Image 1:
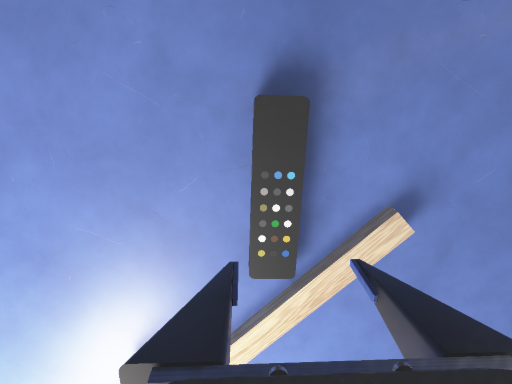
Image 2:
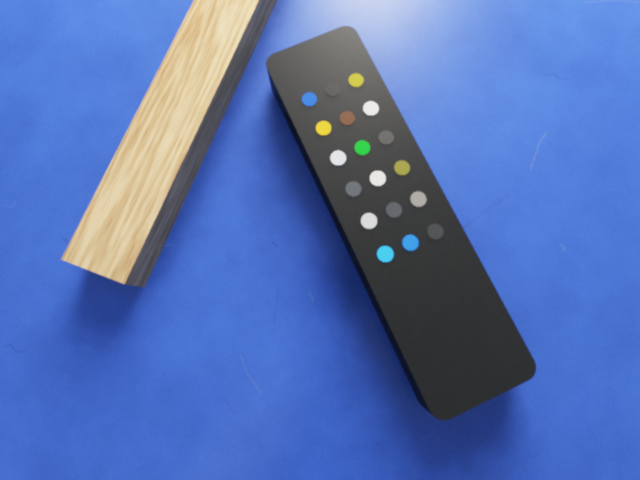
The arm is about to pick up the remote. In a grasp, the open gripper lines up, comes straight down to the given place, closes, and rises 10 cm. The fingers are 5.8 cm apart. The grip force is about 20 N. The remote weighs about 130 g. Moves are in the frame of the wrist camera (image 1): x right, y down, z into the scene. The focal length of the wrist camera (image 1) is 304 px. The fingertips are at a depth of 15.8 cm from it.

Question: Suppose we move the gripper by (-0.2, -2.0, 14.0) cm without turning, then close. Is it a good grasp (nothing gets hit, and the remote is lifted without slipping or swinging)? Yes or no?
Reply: Yes

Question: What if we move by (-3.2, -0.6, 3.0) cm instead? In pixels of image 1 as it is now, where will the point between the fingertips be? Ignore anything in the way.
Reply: (237, 242)

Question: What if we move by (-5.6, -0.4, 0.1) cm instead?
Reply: (187, 254)
